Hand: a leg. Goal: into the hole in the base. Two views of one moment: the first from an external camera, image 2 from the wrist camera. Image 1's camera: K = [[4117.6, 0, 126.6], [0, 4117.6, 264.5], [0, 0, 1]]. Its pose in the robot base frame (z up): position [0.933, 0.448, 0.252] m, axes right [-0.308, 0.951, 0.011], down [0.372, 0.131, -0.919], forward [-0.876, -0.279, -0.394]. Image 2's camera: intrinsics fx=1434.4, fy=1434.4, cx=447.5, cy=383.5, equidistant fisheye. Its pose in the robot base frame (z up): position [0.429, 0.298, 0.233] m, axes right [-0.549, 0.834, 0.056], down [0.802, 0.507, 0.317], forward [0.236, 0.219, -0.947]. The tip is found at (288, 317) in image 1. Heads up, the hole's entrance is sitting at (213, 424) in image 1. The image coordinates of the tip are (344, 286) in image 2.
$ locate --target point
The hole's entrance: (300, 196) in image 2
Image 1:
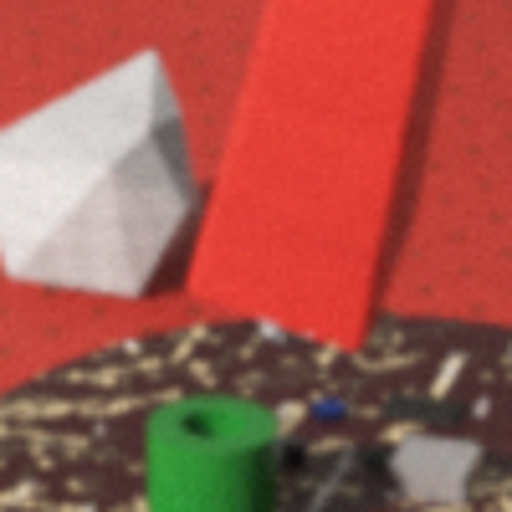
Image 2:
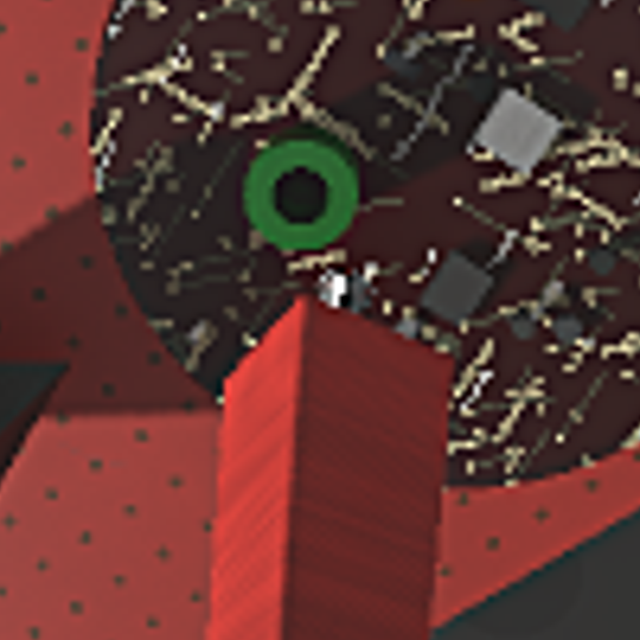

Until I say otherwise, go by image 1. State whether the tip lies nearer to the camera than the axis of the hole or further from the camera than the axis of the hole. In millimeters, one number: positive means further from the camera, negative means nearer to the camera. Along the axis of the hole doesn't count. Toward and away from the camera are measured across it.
-6.9
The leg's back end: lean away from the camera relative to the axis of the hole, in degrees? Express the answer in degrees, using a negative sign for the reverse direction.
-33
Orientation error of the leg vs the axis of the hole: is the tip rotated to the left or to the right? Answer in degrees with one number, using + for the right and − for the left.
-6
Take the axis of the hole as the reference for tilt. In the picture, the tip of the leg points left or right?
left
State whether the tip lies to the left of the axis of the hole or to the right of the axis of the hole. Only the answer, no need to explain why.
right
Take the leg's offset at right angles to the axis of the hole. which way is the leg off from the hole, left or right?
right
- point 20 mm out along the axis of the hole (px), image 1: (216, 283)
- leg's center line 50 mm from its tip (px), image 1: (343, 86)
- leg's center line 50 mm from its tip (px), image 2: (320, 604)
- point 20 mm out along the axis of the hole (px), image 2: (294, 224)
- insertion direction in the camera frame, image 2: [-0.06, -0.32, 0.95]
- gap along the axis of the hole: 18.5 mm
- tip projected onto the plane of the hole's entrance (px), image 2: (346, 256)
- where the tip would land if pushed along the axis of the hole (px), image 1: (284, 449)
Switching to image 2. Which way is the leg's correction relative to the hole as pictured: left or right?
Left
